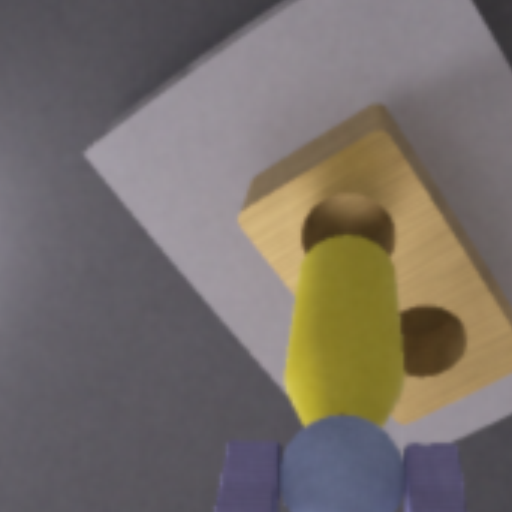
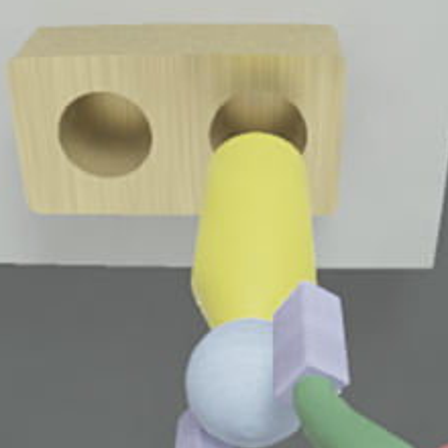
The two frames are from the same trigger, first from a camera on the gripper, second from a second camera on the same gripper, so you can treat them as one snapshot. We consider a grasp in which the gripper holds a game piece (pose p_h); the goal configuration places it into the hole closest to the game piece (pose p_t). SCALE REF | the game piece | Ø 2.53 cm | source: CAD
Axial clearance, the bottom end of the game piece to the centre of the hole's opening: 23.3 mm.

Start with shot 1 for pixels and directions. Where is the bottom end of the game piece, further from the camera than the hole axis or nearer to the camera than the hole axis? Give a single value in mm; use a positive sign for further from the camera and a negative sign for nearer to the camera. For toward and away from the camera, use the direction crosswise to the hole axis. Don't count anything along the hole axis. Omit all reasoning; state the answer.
0.0
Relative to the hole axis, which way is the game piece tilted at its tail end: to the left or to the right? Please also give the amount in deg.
0 deg
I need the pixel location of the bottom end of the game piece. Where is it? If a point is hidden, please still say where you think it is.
x=347, y=278
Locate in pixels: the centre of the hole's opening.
x=348, y=237
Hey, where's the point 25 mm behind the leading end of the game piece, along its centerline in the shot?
x=345, y=332
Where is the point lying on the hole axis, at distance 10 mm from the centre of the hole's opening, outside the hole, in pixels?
x=348, y=254
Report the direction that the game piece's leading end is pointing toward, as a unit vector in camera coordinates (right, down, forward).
[0.00, -0.52, 0.85]
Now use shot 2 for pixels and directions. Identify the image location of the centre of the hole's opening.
x=258, y=136
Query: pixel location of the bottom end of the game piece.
x=257, y=177
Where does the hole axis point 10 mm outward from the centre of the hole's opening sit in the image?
x=257, y=153
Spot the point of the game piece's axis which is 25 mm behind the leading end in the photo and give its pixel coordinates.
x=255, y=233
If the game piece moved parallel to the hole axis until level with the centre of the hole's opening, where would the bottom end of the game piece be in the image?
x=258, y=136
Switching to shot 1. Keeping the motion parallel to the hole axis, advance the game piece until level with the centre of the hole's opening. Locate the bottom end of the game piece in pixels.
x=348, y=237
